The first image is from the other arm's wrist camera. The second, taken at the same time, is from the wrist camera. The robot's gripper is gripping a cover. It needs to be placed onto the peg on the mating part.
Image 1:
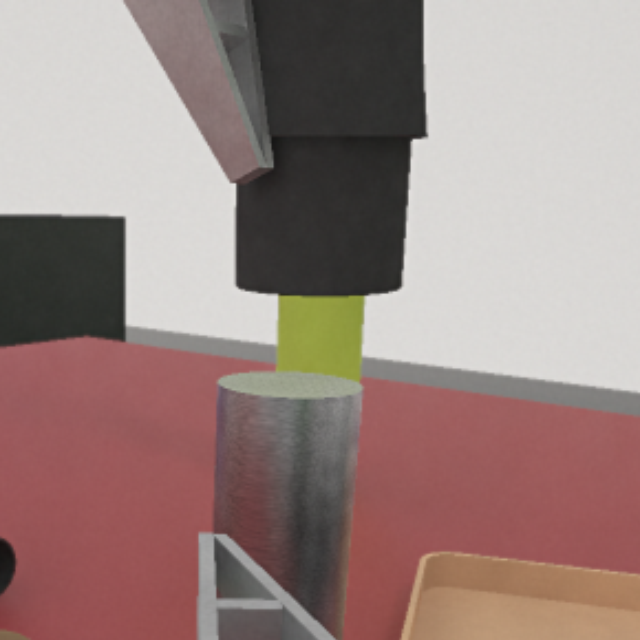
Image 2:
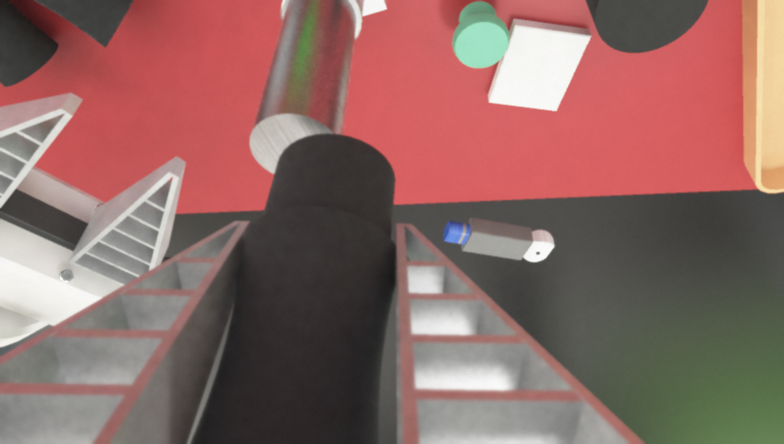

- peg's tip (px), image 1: (289, 383)
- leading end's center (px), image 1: (317, 286)
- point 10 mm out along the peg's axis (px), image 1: (293, 320)
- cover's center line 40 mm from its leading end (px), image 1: (328, 16)
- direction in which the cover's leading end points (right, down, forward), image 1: [0.00, 0.94, 0.35]
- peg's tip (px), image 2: (295, 149)
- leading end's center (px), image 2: (336, 177)
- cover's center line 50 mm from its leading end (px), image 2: (299, 385)
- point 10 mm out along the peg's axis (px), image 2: (289, 177)
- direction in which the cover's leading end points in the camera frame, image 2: [0.07, -0.77, 0.64]
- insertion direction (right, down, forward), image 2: [0.03, -0.77, 0.63]
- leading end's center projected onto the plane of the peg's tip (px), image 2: (341, 136)
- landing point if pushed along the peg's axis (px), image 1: (312, 371)
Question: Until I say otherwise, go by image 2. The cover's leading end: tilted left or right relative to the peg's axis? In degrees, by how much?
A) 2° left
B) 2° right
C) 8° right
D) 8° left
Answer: B
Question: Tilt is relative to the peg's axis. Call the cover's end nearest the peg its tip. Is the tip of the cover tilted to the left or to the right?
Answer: The tip is tilted to the right.
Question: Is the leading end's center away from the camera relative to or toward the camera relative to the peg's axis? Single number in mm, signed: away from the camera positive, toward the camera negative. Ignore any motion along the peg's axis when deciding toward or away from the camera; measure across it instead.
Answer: -7
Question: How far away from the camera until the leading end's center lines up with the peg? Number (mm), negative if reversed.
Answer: 7
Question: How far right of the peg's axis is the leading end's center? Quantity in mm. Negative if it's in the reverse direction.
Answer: 11
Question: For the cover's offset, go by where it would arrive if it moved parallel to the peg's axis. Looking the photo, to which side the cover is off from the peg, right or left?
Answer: Right
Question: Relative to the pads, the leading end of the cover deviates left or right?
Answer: right
